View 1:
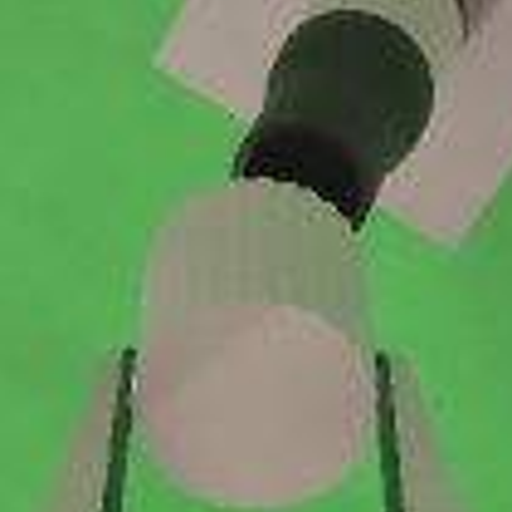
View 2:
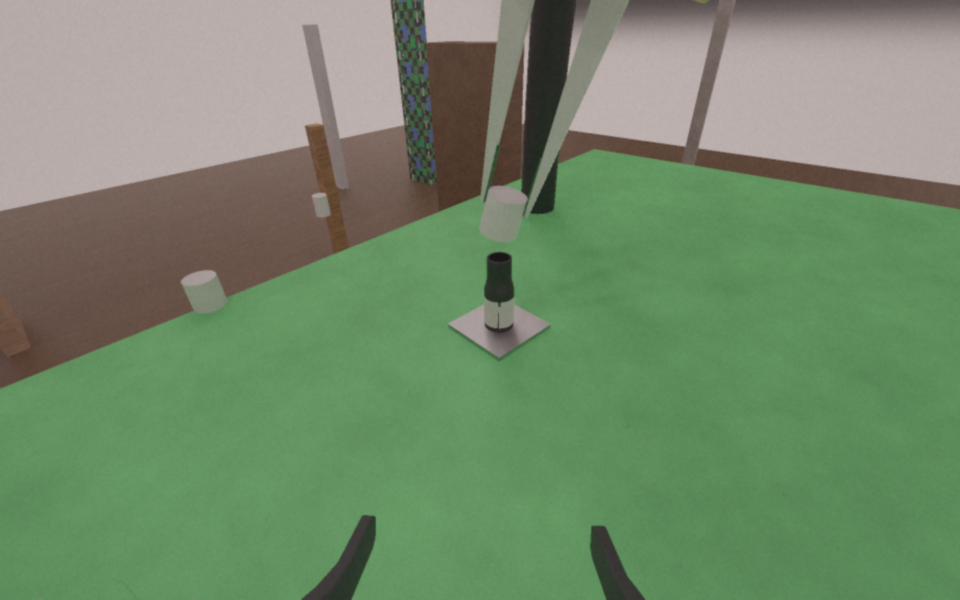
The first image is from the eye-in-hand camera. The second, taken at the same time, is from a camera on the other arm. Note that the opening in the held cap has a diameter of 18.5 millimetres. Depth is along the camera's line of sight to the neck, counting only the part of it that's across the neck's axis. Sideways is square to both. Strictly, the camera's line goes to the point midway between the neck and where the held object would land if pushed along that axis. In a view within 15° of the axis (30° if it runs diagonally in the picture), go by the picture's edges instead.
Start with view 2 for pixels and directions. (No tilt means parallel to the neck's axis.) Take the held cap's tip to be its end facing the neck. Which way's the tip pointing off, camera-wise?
Away from the camera.
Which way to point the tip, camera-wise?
Toward the camera.
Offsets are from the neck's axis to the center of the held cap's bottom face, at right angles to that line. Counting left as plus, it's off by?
0.9 mm
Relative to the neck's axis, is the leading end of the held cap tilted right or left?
left
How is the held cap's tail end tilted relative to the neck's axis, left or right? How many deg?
right, 14 deg
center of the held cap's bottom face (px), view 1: [256, 278]
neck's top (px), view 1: [300, 187]
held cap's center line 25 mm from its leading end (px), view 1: [254, 406]
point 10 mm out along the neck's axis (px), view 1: [279, 226]
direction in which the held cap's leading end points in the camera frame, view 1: [0.00, -0.54, 0.84]
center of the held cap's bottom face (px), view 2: [497, 232]
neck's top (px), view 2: [499, 257]
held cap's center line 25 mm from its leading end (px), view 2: [508, 195]
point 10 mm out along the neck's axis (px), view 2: [499, 243]
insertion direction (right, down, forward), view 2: [0.02, 0.84, 0.54]
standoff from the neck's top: 18.6 mm
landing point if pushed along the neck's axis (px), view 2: [497, 258]
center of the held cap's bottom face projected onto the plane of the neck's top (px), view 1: [297, 201]
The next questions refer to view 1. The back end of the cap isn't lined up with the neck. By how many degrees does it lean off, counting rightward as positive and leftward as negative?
+13°
